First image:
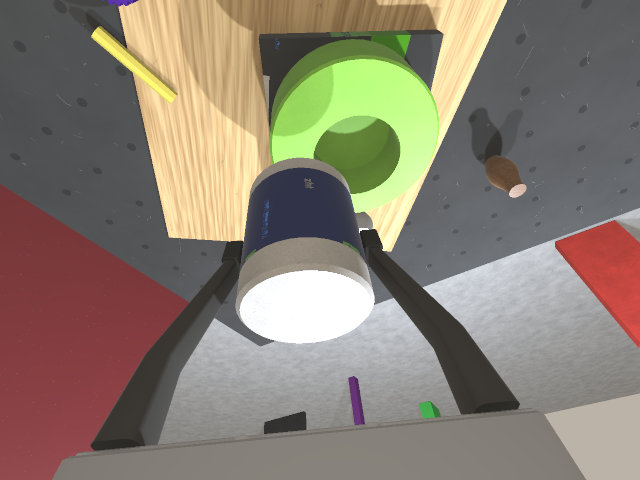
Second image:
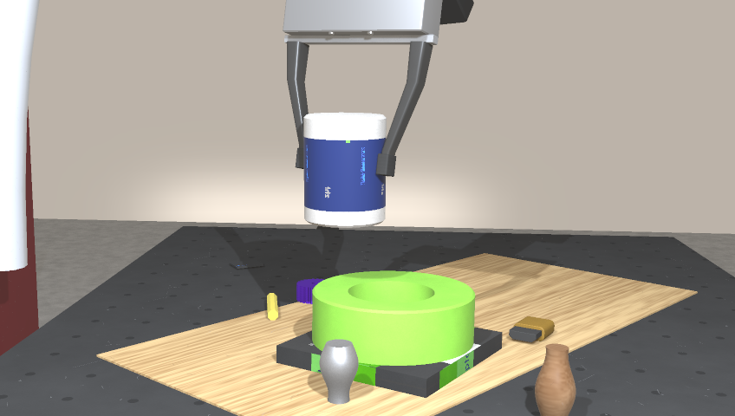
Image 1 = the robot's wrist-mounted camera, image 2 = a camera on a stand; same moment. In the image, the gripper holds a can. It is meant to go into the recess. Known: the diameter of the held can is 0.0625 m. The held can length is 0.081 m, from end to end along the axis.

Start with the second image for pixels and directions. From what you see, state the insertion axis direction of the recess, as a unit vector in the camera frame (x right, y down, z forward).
[-0.01, 0.99, 0.16]
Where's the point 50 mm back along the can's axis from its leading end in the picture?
(345, 156)
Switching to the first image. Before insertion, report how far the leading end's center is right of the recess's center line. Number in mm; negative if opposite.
-42.7
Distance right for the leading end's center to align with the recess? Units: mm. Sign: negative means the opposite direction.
42.7
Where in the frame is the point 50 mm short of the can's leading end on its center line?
(303, 259)
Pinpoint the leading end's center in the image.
(300, 200)
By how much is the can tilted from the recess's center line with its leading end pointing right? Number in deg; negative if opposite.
0.1
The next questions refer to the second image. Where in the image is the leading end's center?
(344, 220)
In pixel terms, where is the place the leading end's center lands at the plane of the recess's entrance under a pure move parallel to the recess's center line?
(344, 282)
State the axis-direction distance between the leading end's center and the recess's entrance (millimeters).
49.4 mm
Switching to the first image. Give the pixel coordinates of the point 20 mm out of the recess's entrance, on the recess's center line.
(361, 173)
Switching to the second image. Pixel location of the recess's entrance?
(391, 291)
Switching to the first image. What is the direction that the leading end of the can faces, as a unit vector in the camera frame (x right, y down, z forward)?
[-0.08, -0.71, 0.70]
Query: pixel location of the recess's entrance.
(356, 158)
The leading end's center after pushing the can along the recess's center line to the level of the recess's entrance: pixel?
(298, 159)
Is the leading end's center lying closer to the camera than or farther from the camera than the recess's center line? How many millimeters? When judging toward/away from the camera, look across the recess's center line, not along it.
closer, 8.9 mm
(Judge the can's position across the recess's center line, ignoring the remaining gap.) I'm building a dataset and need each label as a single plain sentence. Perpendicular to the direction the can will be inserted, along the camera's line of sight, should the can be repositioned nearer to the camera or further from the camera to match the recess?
It should be repositioned further from the camera.
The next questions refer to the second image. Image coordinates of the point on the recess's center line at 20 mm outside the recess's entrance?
(391, 265)
